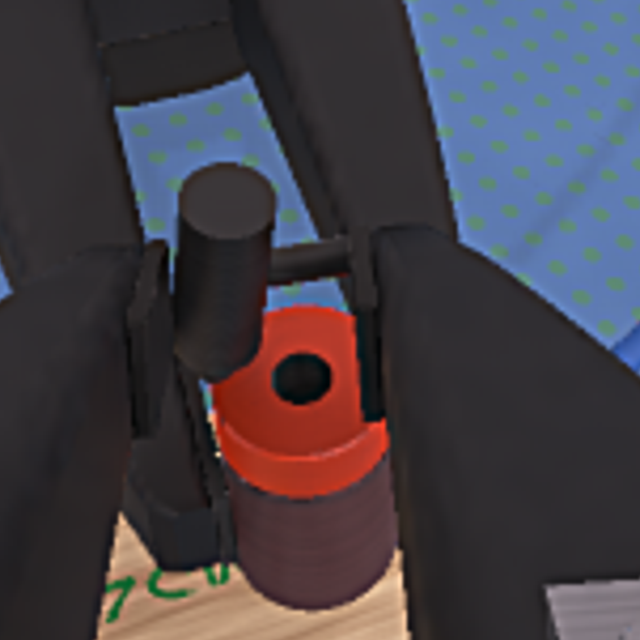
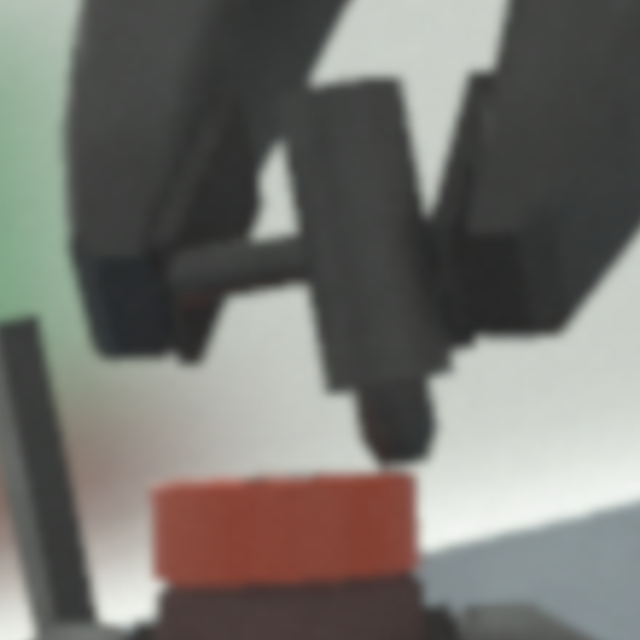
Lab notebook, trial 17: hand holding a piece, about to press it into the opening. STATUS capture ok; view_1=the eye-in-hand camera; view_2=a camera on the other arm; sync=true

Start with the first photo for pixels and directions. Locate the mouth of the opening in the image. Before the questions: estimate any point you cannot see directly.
(302, 378)
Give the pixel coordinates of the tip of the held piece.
(213, 370)
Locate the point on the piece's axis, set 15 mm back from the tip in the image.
(220, 285)
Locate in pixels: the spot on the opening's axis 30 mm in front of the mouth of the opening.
(286, 198)
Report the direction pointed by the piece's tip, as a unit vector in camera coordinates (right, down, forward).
[-0.12, 0.75, 0.65]
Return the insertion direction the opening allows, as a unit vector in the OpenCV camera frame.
[0.02, 0.75, 0.66]
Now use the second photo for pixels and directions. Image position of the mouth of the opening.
(283, 476)
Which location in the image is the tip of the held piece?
(405, 466)
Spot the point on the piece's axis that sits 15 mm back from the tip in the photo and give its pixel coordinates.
(370, 268)
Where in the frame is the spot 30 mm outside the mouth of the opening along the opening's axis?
(266, 85)
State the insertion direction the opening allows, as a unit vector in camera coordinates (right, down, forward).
[0.05, 0.99, -0.10]
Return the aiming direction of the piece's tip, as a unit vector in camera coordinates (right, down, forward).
[0.18, 0.98, -0.13]
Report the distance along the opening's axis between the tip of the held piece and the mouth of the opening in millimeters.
0 mm
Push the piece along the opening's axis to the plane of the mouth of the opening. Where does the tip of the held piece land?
(405, 471)
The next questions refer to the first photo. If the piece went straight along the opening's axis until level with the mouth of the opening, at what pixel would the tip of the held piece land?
(213, 372)
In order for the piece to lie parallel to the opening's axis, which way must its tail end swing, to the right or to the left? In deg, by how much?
8° left
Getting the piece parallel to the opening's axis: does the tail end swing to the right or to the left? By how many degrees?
8° left
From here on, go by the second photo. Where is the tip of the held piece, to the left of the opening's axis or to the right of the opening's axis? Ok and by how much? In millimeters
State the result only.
9 mm right
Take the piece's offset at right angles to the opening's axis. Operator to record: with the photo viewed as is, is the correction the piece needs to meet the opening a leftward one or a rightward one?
Leftward
